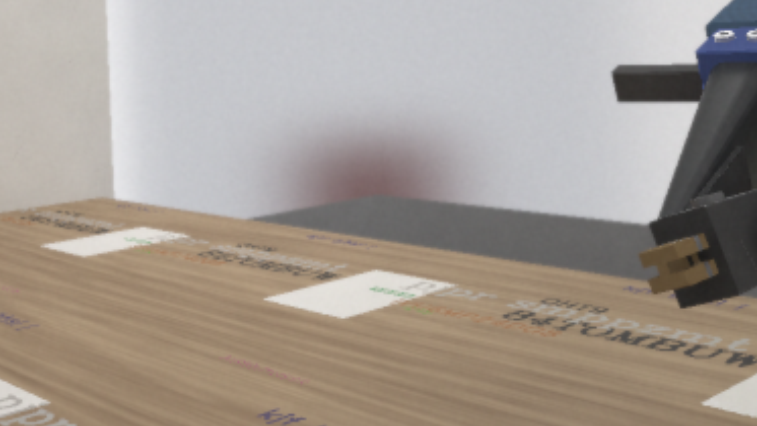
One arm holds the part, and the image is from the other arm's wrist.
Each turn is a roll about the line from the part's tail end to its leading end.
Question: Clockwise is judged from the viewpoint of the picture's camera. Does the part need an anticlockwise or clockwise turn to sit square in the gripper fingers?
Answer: clockwise
